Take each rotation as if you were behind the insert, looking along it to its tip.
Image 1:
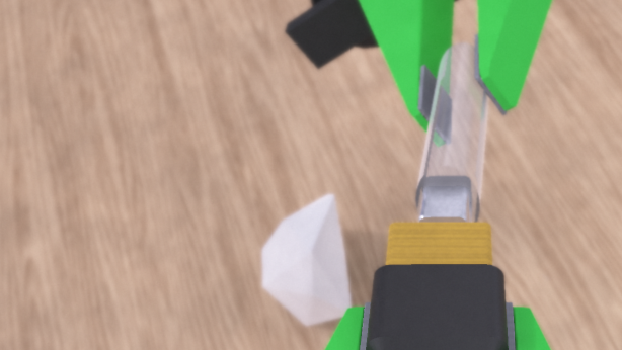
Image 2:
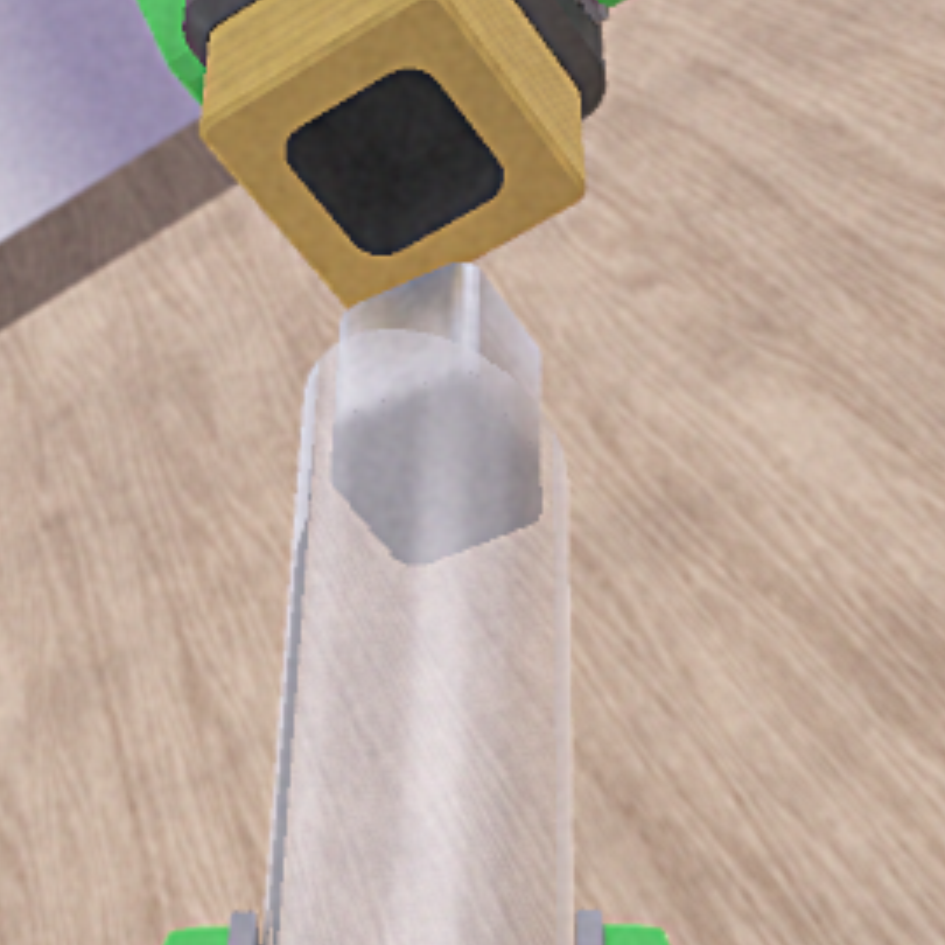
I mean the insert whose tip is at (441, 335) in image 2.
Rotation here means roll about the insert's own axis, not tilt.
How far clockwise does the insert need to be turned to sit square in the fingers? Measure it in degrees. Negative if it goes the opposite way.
29

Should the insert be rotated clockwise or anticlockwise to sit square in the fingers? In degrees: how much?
29° clockwise

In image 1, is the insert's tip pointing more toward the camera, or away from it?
Toward
